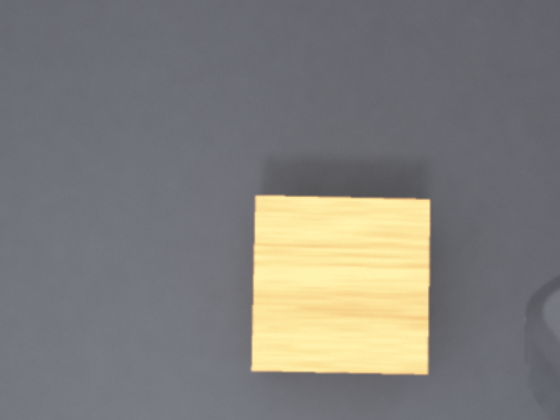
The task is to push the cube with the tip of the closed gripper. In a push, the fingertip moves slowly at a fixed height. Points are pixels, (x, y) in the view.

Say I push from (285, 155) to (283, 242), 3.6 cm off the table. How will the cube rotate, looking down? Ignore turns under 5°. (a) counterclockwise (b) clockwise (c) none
a
